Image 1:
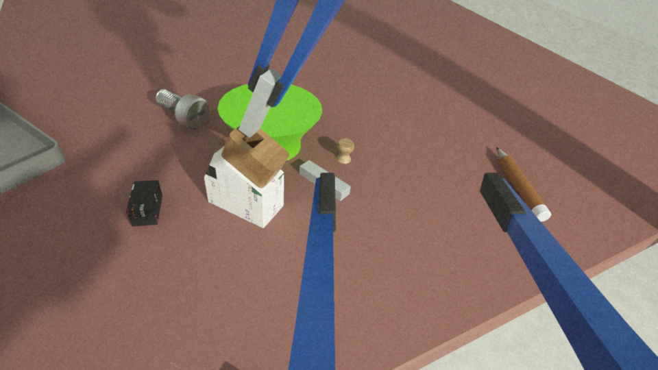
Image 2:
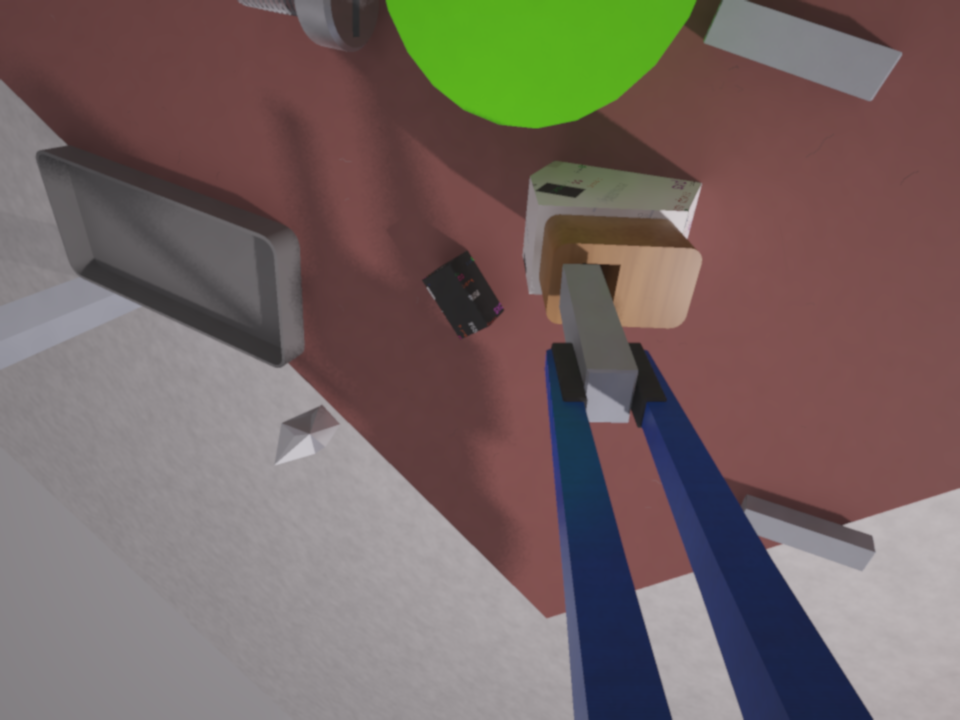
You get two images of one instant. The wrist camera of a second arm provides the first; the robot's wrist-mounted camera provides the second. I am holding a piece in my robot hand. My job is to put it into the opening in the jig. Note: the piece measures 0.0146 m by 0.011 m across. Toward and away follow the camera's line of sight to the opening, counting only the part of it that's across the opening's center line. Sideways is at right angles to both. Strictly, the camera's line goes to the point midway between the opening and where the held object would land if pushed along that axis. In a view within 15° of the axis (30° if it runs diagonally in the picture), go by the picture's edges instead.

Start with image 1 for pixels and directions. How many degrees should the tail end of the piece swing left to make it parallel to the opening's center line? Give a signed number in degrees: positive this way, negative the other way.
-2.1
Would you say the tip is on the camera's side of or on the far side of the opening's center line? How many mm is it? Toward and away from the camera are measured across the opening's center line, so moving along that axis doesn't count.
Far side, 4 mm
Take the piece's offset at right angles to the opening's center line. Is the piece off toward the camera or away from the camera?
away from the camera
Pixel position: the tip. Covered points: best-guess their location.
[249, 129]
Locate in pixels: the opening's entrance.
[253, 138]
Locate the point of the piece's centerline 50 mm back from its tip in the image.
[268, 84]
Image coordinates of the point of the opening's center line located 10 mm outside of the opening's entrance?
[257, 131]
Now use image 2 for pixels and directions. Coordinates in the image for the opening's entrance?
[597, 286]
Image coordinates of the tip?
[578, 285]
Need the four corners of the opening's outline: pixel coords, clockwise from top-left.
[582, 263], [621, 264], [612, 309], [575, 307]
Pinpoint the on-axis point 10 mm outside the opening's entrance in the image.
[603, 301]
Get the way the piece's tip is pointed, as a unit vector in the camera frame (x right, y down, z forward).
[0.04, -0.55, 0.84]
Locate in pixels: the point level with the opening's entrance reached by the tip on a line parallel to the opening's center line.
[576, 280]
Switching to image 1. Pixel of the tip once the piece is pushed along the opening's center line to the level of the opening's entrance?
[247, 132]
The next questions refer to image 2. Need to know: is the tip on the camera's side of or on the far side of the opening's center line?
Camera's side
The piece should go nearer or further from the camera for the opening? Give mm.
Further, 5 mm.
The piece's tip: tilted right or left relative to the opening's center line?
Right
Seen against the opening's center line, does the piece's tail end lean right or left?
Left
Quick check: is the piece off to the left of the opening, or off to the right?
It's off to the left.
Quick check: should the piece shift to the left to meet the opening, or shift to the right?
It should shift to the right.
